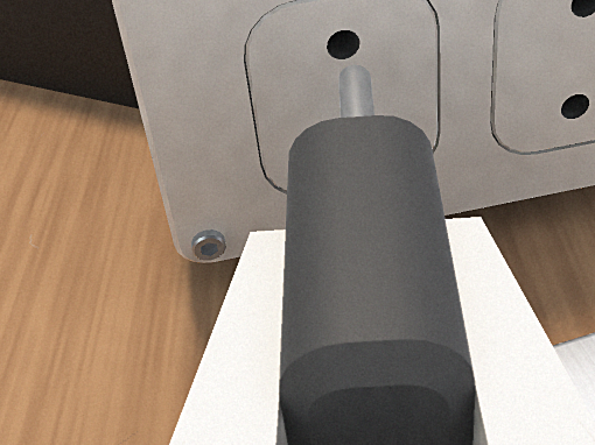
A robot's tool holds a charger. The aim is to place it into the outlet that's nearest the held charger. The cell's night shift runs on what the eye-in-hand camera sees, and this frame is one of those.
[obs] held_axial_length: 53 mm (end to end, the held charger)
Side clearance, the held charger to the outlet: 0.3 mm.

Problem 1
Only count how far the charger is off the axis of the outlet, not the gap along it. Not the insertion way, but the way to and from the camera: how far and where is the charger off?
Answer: 1.0 mm too far from the camera

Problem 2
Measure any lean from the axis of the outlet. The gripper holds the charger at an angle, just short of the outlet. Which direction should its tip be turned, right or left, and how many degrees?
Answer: Left, 11 degrees

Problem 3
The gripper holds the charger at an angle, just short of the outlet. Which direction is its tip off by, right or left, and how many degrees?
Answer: Right, 11 degrees

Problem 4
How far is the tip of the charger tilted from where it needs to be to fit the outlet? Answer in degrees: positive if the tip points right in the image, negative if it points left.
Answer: +11°
